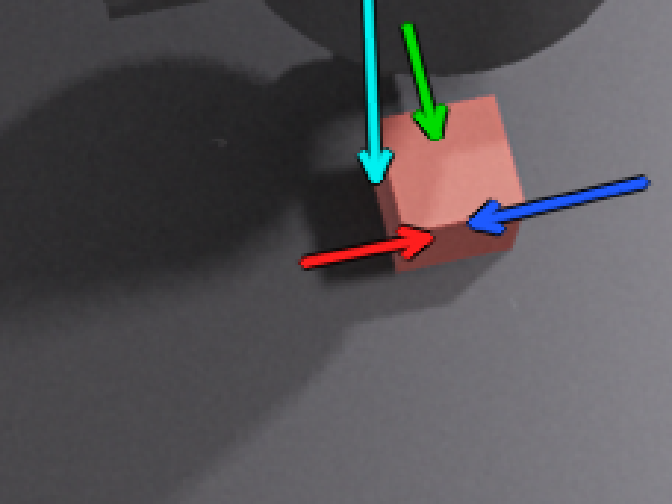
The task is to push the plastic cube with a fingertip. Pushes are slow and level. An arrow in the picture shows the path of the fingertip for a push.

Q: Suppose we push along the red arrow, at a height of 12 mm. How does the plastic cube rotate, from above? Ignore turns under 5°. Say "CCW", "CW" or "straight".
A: CCW
